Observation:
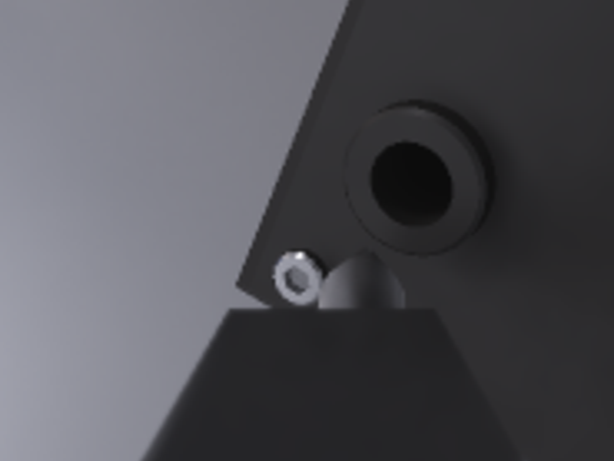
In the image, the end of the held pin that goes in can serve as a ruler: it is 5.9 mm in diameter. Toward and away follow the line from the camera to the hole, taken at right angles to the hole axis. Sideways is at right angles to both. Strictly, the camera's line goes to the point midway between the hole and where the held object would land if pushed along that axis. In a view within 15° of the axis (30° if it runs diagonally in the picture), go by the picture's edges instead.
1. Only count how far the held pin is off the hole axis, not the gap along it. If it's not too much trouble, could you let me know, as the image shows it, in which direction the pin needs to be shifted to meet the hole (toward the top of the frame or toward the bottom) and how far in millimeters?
Toward the top of the frame, 2 mm
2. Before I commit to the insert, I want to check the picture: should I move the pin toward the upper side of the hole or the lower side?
Move it toward the upper side in the picture.
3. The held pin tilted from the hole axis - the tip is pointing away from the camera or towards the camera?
away
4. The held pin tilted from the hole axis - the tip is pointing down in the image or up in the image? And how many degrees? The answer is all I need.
up, 15°
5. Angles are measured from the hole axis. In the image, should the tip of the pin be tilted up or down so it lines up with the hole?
down
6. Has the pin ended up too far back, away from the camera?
Yes
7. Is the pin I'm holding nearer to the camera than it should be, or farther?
It's farther than it should be.
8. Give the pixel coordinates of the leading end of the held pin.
[365, 251]
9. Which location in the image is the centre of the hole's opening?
[411, 185]
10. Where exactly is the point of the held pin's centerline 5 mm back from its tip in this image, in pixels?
[363, 277]
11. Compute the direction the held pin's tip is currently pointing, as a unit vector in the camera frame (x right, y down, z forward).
[0.05, -0.48, 0.88]
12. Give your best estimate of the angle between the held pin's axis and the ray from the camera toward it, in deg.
22°
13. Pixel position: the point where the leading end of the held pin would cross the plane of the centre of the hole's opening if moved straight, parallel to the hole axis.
[377, 242]
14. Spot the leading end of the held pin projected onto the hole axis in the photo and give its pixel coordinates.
[399, 194]
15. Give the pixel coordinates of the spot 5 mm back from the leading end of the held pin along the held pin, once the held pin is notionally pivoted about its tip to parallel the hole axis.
[338, 275]
